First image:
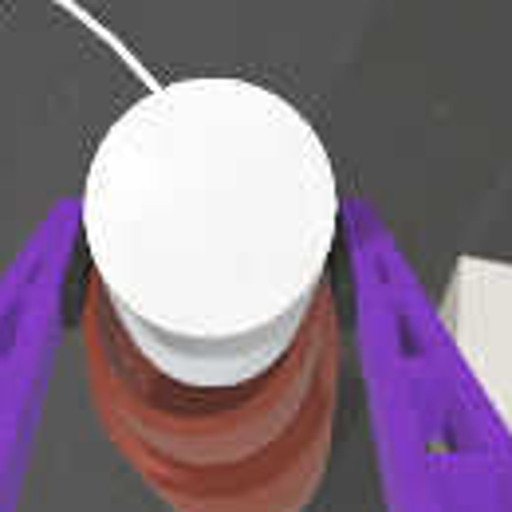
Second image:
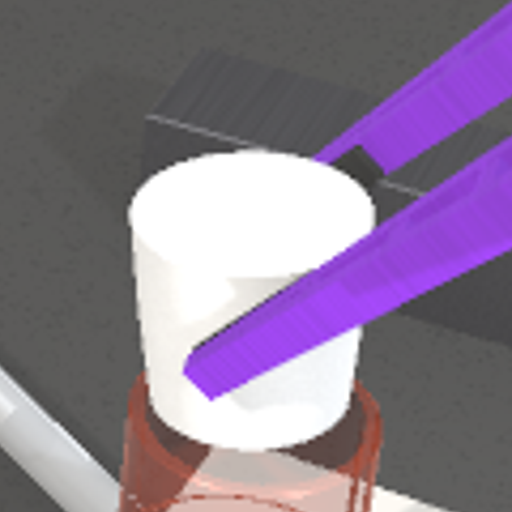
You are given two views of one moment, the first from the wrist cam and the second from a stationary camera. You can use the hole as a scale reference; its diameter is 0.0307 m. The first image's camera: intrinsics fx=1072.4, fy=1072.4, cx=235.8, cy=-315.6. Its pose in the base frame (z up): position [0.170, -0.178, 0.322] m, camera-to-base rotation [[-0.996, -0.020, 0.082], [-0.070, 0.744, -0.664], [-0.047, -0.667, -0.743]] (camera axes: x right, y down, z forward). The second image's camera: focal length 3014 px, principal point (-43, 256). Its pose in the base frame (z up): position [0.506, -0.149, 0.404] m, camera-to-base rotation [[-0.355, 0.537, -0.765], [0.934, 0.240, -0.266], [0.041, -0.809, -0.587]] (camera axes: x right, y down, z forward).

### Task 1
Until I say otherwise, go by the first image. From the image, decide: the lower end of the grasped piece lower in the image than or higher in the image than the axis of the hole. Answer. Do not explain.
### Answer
Higher
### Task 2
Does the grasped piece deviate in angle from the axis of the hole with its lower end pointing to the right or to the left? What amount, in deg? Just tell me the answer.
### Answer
Left, 3°
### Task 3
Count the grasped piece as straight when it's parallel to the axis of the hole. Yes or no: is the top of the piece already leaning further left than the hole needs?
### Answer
no
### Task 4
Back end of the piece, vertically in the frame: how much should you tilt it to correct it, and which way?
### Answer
6°, down
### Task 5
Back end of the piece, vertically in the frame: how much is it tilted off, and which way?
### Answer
6°, up
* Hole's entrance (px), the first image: (198, 292)
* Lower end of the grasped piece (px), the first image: (213, 278)
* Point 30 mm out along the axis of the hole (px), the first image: (181, 233)
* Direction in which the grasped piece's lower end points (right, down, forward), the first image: [0.00, 0.74, 0.67]
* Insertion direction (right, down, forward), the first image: [0.05, 0.67, 0.74]
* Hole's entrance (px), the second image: (255, 412)
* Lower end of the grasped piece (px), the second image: (249, 391)
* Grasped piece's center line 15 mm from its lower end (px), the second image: (250, 299)
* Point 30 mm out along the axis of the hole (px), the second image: (277, 235)
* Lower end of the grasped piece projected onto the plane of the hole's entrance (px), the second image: (248, 400)
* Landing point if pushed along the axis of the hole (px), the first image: (214, 280)
